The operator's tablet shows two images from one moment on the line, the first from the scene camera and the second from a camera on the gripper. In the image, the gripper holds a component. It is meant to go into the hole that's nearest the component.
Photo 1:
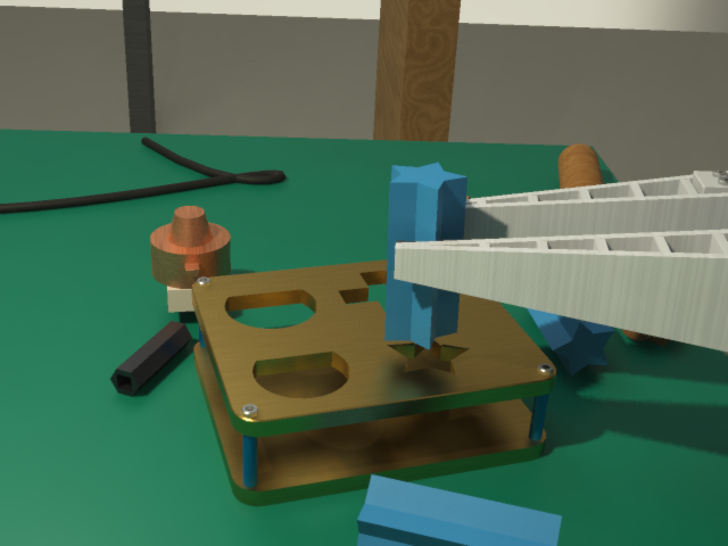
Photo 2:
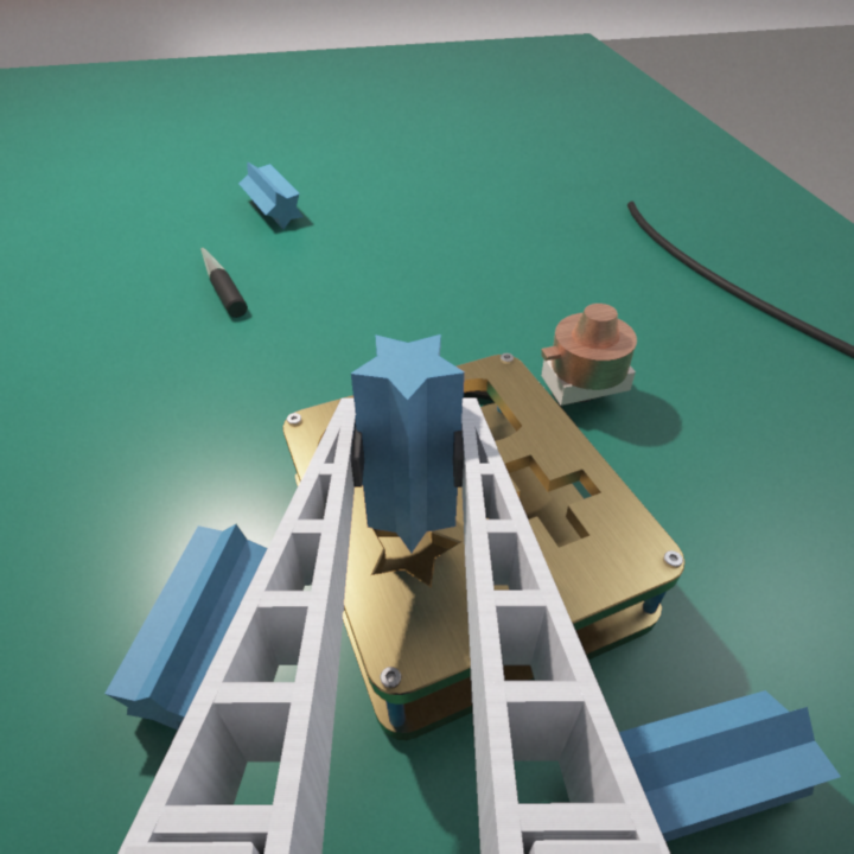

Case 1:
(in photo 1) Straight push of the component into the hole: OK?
No. Twist the component 22 degrees counterclockwise, as seen from its top. Move the component 5 mm right. Then push it straight in.
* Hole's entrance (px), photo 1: (429, 353)
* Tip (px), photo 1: (417, 330)
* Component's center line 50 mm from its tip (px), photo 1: (423, 204)
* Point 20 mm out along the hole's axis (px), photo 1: (433, 307)
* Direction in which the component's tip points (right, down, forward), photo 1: [-0.02, 0.90, 0.43]
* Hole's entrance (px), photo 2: (411, 545)
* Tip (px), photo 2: (411, 515)
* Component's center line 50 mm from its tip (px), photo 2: (408, 394)
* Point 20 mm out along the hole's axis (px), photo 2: (408, 507)
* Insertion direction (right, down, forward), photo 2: [0.02, 0.71, 0.71]
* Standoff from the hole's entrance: 9 mm
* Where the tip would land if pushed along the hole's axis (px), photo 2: (412, 532)
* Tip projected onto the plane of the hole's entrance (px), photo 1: (415, 352)

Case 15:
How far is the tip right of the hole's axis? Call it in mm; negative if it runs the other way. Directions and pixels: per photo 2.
1

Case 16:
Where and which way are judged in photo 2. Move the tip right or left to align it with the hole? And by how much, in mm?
Left, 1 mm

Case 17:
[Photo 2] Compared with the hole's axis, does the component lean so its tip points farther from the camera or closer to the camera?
Closer
